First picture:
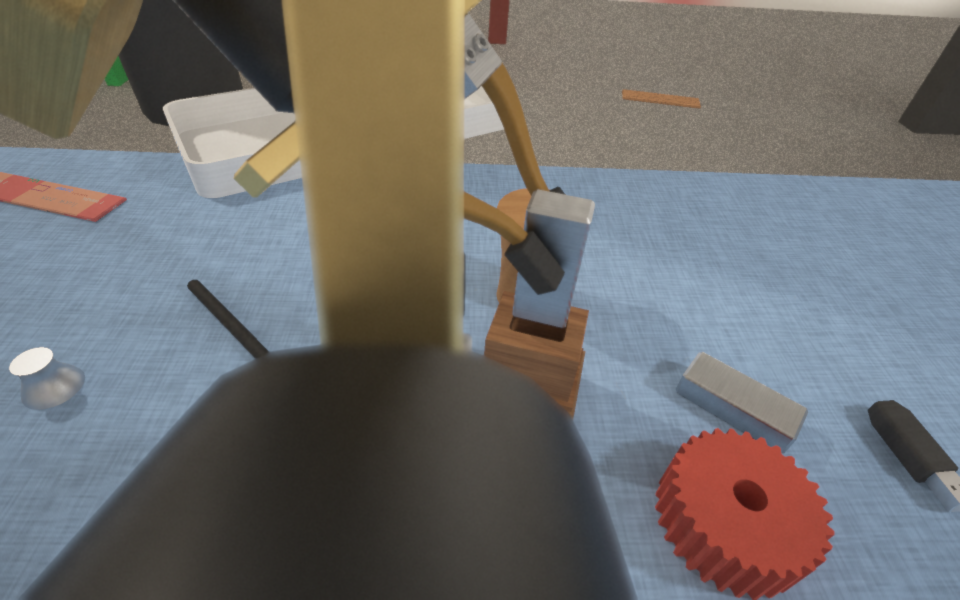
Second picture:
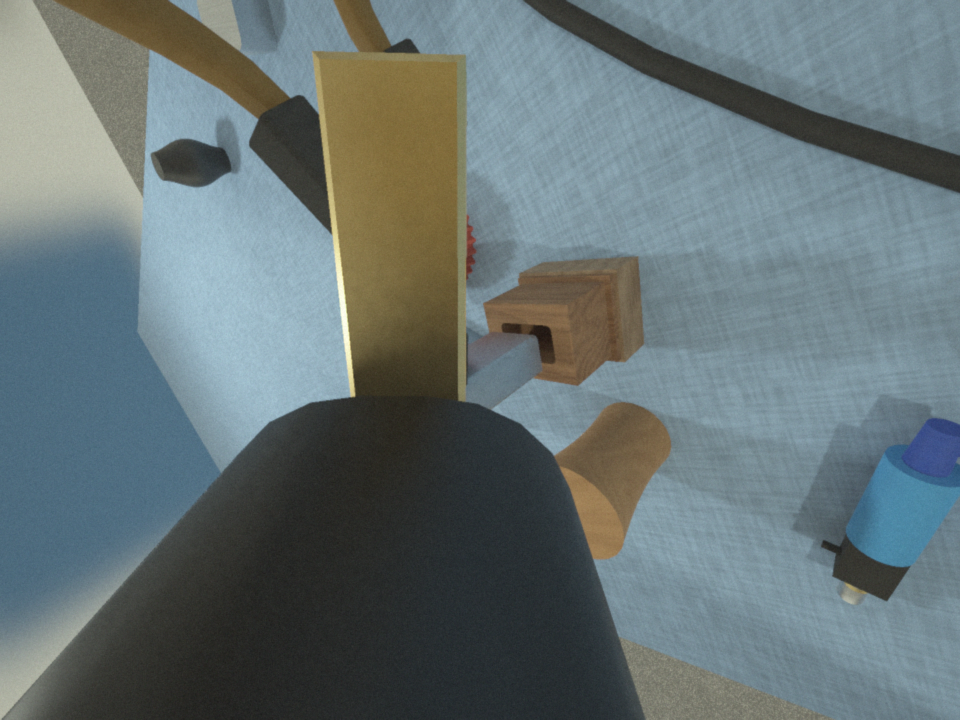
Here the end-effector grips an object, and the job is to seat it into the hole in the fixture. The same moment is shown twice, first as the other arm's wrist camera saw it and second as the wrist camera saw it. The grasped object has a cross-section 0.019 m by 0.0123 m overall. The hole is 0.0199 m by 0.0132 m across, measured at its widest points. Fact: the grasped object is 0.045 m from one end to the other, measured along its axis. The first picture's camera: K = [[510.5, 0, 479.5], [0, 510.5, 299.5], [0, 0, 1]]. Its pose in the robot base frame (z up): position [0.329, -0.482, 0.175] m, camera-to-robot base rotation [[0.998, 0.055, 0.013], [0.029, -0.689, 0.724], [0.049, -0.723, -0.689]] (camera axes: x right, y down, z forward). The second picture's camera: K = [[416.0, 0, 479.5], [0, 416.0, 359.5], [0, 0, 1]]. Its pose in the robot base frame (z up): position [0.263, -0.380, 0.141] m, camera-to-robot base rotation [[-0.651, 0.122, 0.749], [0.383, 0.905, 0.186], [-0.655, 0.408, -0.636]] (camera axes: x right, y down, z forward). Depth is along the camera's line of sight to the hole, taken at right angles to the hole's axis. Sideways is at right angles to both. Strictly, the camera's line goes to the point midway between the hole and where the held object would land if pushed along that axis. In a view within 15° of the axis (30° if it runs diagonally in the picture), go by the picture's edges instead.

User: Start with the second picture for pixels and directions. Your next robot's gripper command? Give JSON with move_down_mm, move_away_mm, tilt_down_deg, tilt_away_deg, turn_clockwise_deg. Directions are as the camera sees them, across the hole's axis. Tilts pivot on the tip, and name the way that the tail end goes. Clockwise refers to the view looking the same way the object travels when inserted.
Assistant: {"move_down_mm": -0.1, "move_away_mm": 0.0, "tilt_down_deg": 0, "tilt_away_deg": 0, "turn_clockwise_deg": 0}
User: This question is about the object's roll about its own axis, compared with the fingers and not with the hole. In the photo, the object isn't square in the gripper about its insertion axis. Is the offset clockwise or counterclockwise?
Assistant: Counterclockwise
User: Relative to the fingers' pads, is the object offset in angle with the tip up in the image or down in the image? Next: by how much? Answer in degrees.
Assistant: 9 degrees up
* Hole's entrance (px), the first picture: (539, 323)
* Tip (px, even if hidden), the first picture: (541, 312)
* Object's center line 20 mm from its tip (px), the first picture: (549, 269)
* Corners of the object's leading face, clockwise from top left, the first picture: (521, 298), (566, 308), (561, 327), (515, 316)
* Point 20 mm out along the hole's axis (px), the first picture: (546, 282)
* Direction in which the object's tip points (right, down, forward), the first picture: [-0.05, 0.72, 0.69]
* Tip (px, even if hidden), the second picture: (517, 349)
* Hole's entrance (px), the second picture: (527, 343)
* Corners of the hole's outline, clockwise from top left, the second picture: (500, 322), (550, 325), (556, 364), (507, 358)
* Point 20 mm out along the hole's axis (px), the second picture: (488, 369)
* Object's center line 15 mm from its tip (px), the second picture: (486, 370)
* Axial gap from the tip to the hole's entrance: 5.6 mm
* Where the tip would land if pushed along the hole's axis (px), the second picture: (527, 343)
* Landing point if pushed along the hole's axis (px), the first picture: (539, 323)
